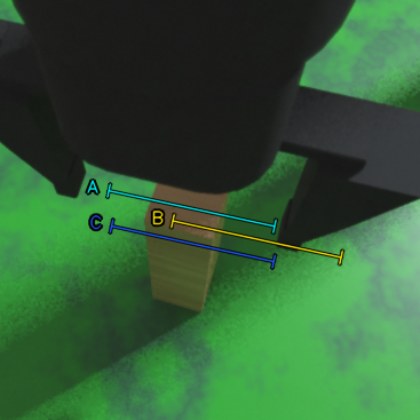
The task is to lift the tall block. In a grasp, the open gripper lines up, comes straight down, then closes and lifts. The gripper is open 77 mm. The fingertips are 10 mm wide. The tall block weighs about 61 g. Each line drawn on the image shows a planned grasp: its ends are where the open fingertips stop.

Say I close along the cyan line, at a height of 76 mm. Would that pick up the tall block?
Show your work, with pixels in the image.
Open fingertips: [108, 190] and [274, 226]
Way in: clear.
The fingers overlap it by 46 mm from their tips.
Width at the pads: 27 mm
Once gripped, the pads press on it head-on.
Weight: about 61 g
Center of mass: [187, 243], 13 mm horizontally from the middle of where it's gripped
The pads can hold that.
Answer: Yes.
